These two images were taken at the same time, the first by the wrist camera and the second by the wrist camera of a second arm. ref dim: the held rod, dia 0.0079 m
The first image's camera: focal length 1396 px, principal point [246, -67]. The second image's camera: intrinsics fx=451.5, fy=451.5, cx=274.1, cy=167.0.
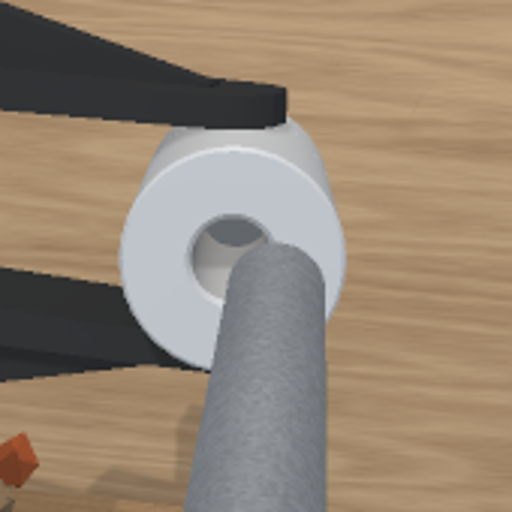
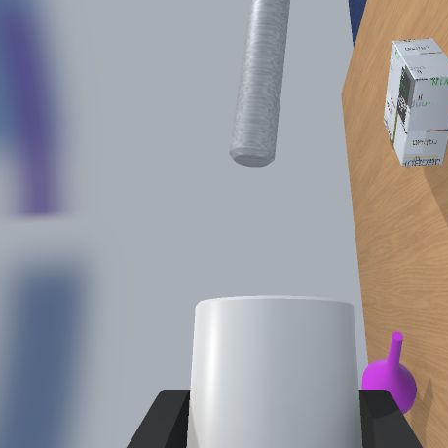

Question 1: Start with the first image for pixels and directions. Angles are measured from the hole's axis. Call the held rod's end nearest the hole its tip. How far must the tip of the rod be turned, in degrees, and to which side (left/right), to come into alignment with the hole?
3 degrees, left
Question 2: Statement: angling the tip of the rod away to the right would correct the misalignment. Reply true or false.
false
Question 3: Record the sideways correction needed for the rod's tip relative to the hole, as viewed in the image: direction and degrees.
Left, 3°
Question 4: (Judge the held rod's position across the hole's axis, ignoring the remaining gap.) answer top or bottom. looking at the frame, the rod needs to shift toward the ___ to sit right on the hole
bottom
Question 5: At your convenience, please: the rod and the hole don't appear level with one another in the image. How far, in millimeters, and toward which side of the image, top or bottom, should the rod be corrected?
Toward the bottom, 3.9 mm
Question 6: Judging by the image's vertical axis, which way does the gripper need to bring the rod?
Down
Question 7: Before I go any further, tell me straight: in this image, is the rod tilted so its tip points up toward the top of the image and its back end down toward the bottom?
Yes
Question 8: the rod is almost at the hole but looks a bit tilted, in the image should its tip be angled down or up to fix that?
its tip should be angled down.
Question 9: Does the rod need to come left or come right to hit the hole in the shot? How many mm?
Left, 4.0 mm
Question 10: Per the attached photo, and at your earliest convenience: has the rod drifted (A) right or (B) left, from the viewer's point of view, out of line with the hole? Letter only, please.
A
